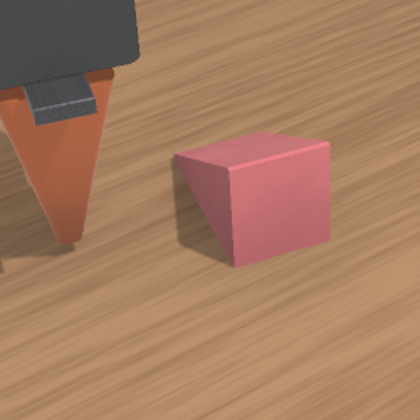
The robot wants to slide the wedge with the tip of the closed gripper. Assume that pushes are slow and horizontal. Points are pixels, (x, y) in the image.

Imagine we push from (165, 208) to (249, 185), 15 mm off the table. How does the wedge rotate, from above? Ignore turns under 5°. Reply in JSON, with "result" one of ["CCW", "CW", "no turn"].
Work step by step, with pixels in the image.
In the image, it goes mostly right.
The center of mass is at (257, 182).
The push's line passes through the center of mass.
Pushing right, through the center of mass, slides it with almost no turn.
Answer: {"result": "no turn"}
